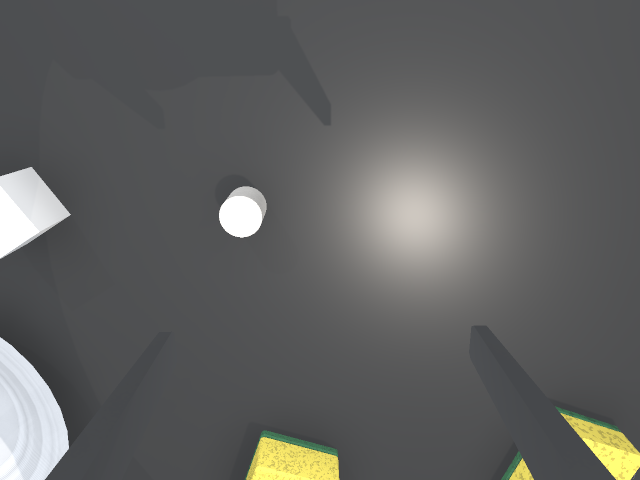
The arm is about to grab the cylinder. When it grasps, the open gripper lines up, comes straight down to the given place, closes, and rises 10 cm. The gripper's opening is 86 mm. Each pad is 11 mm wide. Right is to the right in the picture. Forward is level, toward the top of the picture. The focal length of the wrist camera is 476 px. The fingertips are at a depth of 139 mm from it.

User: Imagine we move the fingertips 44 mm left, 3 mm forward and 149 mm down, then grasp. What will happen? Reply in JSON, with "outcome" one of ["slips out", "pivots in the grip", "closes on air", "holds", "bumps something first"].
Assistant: {"outcome": "holds"}

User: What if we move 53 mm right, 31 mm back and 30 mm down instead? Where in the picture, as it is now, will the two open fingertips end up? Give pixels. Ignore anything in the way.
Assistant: [349, 375] and [579, 370]

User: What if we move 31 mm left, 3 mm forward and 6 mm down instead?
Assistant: [76, 327] and [361, 321]

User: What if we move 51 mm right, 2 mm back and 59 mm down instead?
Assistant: [340, 272] and [549, 268]
